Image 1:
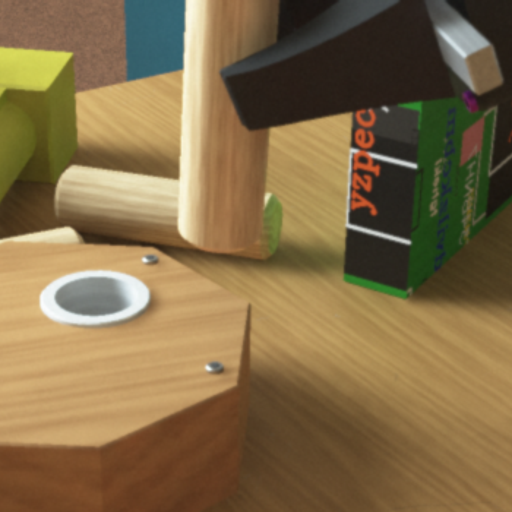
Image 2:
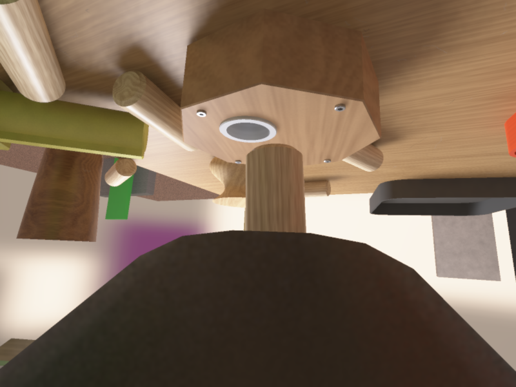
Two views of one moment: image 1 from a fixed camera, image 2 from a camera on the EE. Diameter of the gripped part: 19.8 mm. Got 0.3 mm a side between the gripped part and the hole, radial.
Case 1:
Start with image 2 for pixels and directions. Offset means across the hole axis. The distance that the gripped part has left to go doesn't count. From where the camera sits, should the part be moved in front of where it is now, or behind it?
behind

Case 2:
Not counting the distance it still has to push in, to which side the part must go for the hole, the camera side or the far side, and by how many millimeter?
To the far side, 29.4 mm.

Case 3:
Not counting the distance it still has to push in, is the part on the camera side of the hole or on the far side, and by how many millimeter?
On the camera side, 29.4 mm.

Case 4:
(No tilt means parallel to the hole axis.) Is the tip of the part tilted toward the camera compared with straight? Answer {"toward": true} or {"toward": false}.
{"toward": false}

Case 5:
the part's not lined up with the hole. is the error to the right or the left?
to the right

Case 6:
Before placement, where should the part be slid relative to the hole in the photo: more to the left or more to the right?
It should be slid more to the left.

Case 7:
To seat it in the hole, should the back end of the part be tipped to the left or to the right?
left
